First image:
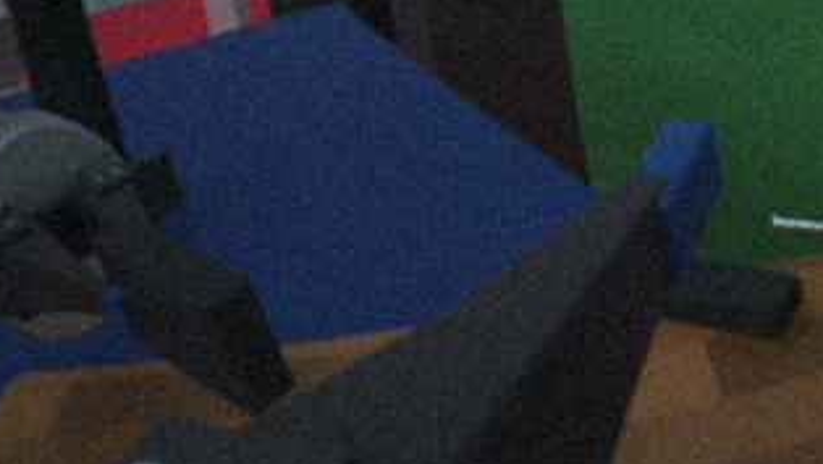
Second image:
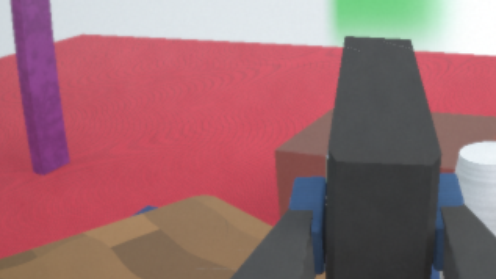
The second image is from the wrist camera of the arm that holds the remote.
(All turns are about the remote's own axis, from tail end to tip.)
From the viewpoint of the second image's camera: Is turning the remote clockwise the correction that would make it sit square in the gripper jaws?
No

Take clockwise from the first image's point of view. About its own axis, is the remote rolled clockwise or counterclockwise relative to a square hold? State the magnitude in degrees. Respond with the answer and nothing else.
4° counterclockwise

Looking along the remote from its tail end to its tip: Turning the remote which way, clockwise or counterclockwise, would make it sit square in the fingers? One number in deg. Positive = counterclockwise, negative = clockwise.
4

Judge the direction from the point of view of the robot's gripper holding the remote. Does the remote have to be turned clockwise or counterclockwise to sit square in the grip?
Counterclockwise
